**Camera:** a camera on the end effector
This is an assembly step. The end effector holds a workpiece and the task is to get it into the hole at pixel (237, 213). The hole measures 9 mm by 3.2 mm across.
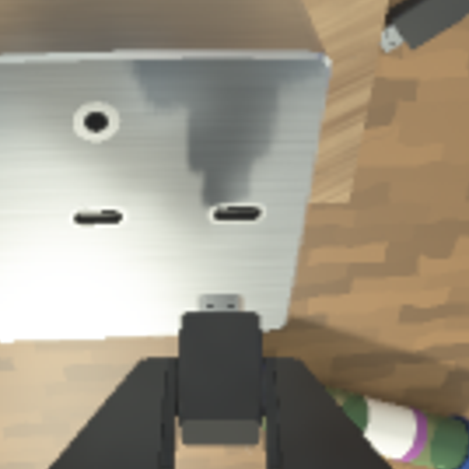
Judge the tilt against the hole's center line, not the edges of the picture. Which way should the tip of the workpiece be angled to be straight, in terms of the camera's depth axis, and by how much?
Toward the camera, 3°
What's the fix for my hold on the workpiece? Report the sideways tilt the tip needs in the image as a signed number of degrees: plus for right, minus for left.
-7°
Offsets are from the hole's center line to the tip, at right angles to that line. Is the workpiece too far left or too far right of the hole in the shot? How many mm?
Left, 6 mm
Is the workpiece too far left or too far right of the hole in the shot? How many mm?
Left, 6 mm
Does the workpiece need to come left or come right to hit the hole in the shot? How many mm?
Right, 6 mm
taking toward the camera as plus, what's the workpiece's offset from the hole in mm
-10 mm
